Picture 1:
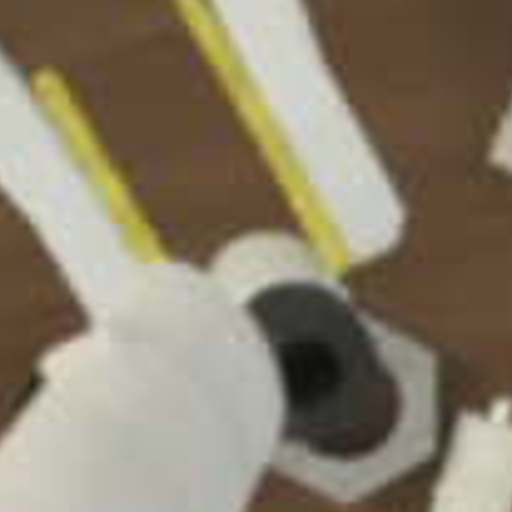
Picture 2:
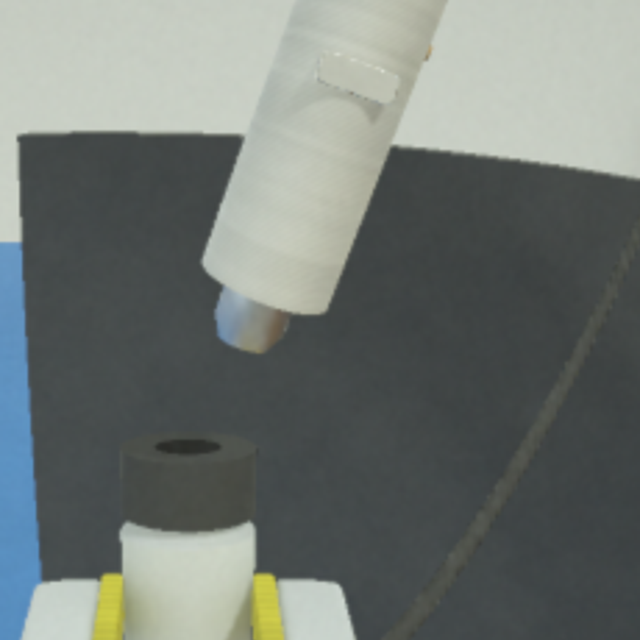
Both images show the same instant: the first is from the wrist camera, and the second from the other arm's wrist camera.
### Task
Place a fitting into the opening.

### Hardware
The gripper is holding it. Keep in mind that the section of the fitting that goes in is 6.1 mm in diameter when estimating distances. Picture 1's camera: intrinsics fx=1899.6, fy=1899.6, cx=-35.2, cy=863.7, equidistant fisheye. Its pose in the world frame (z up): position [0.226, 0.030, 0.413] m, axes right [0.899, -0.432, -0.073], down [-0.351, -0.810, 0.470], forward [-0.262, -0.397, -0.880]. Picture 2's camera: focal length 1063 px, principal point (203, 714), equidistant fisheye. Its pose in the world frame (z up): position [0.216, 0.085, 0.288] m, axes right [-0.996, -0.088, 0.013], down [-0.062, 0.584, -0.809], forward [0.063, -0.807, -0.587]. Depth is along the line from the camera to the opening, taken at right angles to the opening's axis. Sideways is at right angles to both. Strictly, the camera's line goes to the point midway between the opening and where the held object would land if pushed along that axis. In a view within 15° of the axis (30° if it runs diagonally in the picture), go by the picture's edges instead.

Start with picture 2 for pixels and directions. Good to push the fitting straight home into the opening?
No. Tilt the fitting's tail end 18 degrees left and 8 degrees to the far side, pivoting on its tip. Move the fitting 4.8 mm left and 11.2 mm to the far side. Then guide it straight in.
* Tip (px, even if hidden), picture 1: (217, 337)
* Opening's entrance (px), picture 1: (306, 374)
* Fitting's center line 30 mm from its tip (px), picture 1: (122, 492)
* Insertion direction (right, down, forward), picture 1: [-0.01, -0.57, 0.82]
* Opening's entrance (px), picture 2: (188, 446)
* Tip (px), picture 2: (242, 342)
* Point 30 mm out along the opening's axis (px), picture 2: (189, 137)
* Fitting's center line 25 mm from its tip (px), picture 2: (345, 66)
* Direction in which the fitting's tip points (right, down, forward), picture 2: [-0.31, 0.77, 0.55]
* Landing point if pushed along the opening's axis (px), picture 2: (240, 476)
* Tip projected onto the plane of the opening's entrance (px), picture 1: (200, 293)
